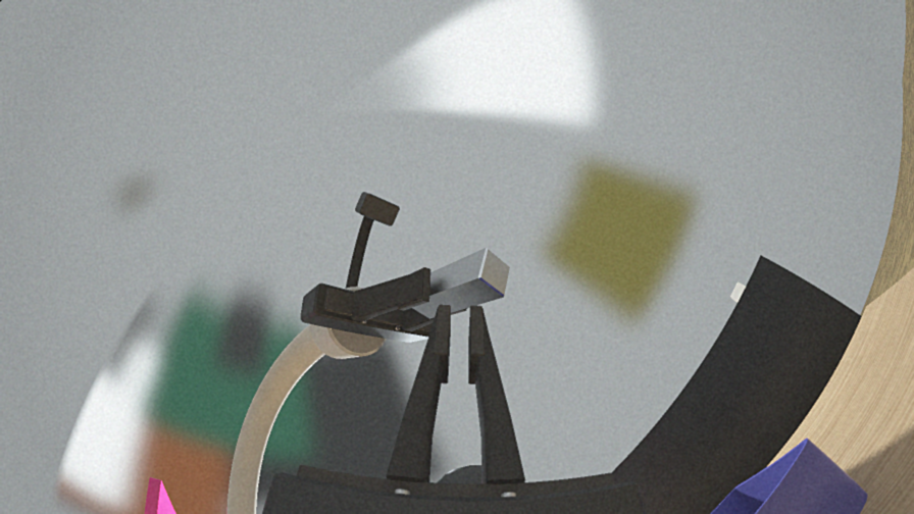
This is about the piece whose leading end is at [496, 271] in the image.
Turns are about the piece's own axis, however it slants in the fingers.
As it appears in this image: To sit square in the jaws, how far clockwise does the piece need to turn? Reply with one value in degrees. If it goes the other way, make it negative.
-18
